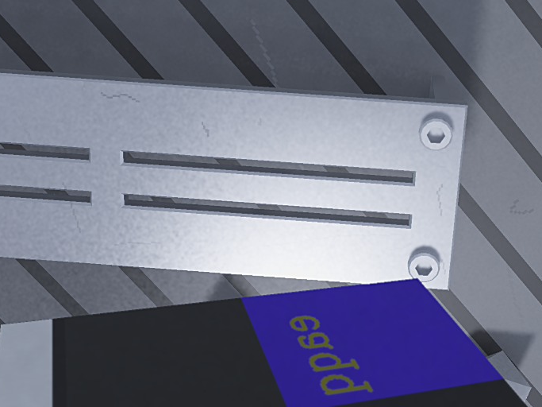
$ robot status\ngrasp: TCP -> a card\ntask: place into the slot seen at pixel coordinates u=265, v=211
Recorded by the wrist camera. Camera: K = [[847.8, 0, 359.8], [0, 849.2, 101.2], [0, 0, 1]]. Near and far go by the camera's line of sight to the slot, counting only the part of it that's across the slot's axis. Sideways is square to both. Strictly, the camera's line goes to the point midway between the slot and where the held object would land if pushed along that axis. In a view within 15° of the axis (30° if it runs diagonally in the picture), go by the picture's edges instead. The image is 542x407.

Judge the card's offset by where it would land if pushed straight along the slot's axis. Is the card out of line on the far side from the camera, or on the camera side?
On the camera side, 10.3 mm.

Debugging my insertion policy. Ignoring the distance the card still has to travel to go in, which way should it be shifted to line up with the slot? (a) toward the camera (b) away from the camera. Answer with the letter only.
b

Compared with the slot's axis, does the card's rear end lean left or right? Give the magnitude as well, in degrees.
20° right
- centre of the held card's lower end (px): (226, 301)
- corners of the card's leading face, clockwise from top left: (13, 322), (408, 278), (407, 284), (14, 328)
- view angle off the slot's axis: 25°
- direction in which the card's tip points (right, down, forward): [-0.33, -0.27, 0.91]
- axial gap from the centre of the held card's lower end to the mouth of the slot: 51.9 mm
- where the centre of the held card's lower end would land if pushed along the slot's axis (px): (277, 162)
